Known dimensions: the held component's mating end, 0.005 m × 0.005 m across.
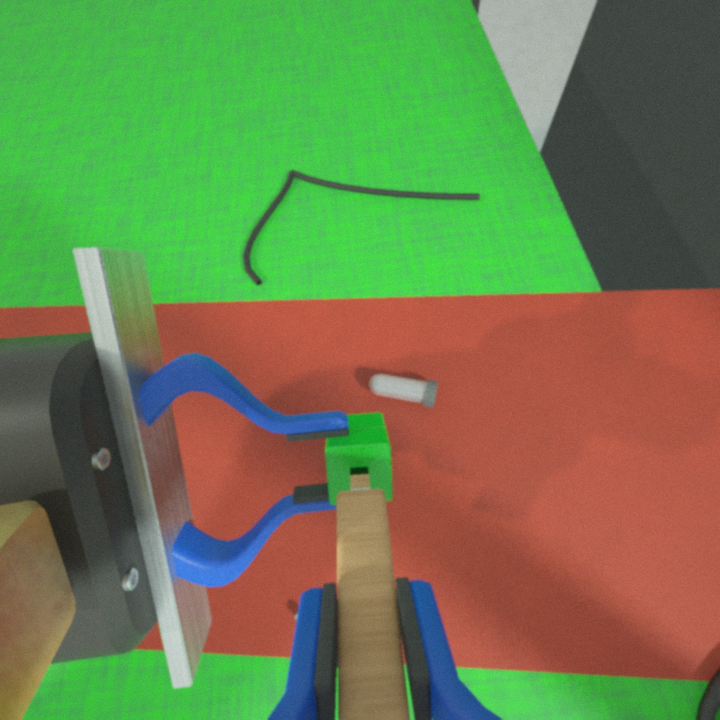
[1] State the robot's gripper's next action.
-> It's lined up and straight, so push it straight in.

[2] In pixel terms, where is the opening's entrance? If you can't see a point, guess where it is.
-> (359, 475)

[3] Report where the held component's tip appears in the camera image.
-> (360, 482)

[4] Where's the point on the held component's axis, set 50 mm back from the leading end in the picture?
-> (371, 670)

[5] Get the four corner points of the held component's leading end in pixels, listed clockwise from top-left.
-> (350, 475), (368, 473), (369, 490), (351, 491)

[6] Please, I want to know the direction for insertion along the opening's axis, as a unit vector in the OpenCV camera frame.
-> [-0.04, -0.24, 0.97]

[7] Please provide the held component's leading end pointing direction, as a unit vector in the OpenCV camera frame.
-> [-0.03, -0.23, 0.97]

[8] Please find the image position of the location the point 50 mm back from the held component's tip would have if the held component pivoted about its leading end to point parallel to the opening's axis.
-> (372, 671)

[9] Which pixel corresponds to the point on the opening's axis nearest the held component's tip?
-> (360, 482)

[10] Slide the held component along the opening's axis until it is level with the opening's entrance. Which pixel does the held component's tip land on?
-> (359, 475)
